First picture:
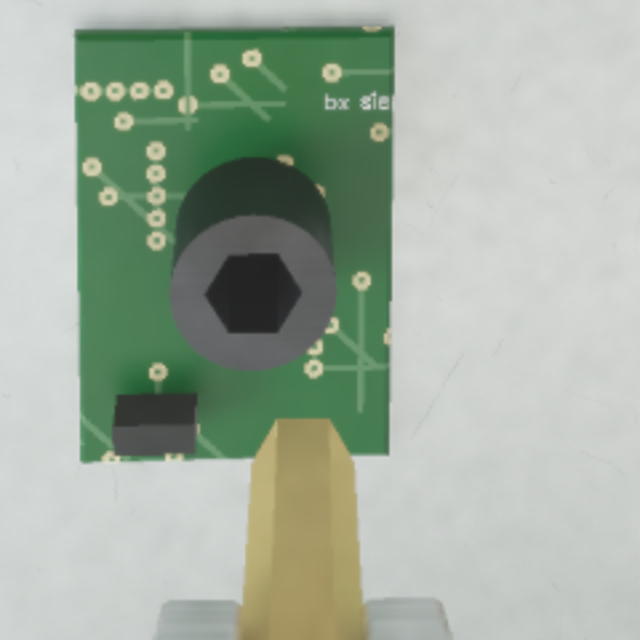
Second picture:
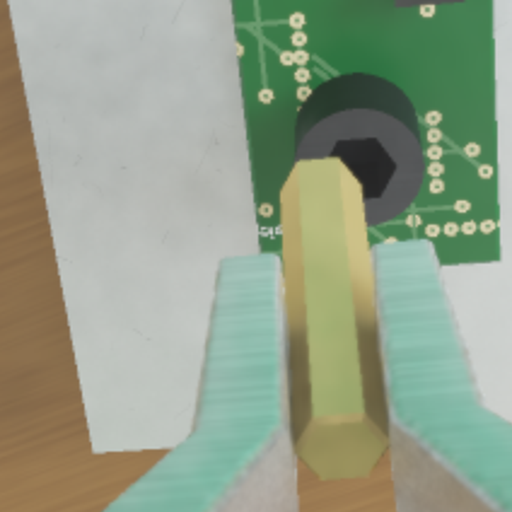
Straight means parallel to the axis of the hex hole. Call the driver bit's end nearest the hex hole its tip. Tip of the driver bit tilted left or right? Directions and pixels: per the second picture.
Left

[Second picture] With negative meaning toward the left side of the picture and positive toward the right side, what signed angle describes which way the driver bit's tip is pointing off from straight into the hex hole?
-2°

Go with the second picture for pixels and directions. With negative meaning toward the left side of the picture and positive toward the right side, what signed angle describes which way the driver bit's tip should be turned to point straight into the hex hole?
+2°

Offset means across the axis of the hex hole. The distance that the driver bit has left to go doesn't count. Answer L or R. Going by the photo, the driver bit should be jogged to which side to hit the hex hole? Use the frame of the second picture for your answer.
R

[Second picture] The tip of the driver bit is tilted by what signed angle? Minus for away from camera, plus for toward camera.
+8°

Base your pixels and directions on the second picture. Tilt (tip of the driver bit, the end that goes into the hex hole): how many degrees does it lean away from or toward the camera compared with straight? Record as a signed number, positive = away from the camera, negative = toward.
-8°

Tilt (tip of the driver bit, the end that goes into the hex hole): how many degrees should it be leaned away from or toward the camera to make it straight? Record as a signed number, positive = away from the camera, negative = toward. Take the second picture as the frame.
8°

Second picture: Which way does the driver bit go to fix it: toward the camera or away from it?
Away from the camera, 5.3 mm.
